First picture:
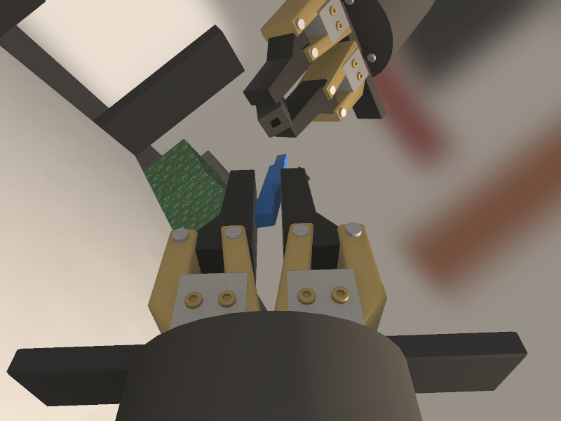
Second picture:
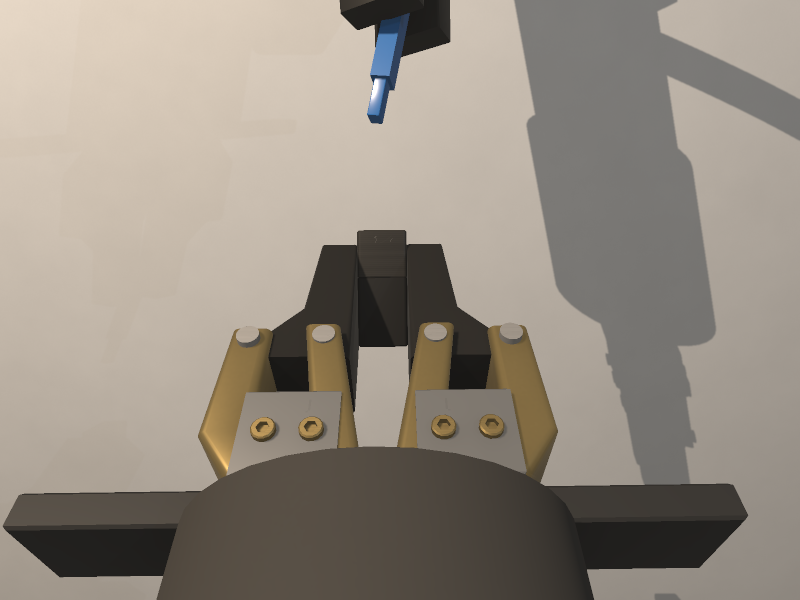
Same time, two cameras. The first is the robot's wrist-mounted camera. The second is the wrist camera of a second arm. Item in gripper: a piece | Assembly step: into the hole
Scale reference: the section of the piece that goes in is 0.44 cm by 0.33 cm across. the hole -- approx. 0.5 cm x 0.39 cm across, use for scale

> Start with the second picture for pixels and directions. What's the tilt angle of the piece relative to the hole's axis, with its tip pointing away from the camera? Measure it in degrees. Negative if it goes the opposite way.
-10
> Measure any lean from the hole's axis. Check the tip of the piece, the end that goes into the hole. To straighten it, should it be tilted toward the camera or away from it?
Away from it
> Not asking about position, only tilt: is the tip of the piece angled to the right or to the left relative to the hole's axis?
left
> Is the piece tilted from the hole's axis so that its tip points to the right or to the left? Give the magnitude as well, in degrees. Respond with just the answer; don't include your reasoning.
left, 11 deg
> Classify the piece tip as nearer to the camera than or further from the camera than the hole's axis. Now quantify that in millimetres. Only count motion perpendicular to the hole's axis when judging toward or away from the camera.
further, 1 mm
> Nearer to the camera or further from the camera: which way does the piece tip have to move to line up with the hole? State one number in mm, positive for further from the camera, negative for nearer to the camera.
-1
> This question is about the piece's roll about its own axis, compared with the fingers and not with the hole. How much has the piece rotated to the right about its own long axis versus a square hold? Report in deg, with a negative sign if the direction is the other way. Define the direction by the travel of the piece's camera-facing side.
+15
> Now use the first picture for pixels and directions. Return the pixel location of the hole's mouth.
(275,122)
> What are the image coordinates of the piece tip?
(282,157)
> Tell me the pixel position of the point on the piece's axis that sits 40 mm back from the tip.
(266,211)
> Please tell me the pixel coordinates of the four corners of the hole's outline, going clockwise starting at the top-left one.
(268,122), (277,117), (281,123), (272,128)
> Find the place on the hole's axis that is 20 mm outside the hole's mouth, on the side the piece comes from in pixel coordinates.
(279,143)
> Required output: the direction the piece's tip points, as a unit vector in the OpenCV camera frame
[0.15, -0.57, 0.81]
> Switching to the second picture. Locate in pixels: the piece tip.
(374,119)
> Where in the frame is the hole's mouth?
(382,232)
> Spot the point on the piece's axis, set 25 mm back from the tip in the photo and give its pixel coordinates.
(392,32)
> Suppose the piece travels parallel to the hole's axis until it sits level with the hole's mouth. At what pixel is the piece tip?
(376,233)
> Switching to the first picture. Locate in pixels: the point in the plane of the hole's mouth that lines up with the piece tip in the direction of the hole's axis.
(276,125)
